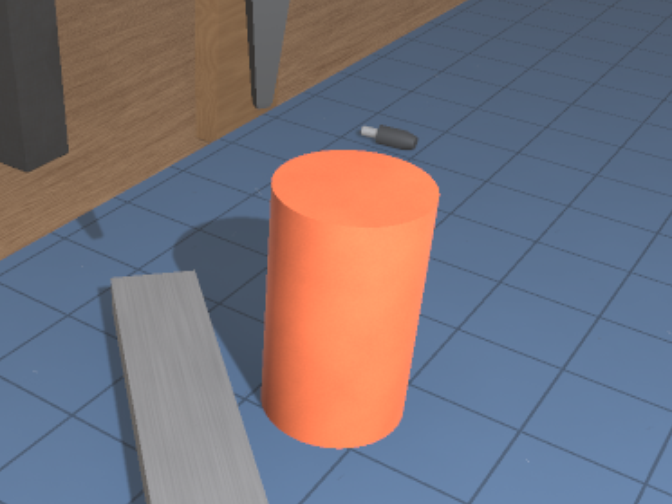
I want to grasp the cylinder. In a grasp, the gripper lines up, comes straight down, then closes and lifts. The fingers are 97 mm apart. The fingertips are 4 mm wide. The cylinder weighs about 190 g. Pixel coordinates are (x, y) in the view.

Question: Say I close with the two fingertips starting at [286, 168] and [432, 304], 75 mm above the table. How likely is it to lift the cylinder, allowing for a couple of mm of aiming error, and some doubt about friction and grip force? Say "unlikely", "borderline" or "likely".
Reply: likely
